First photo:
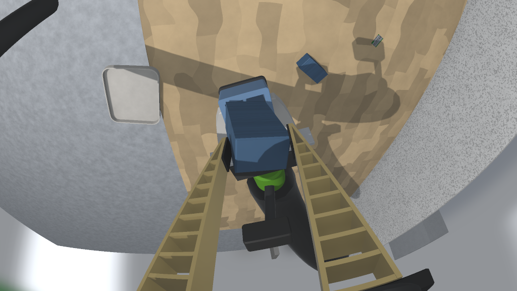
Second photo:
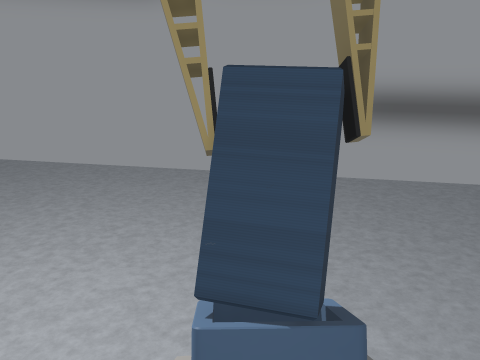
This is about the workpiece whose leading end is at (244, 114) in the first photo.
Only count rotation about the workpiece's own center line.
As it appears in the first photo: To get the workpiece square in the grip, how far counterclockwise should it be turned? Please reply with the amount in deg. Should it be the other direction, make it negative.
18
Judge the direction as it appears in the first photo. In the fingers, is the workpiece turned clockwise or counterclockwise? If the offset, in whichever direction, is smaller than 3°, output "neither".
clockwise
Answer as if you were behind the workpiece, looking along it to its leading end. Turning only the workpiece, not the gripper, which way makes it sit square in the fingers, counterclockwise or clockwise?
counterclockwise
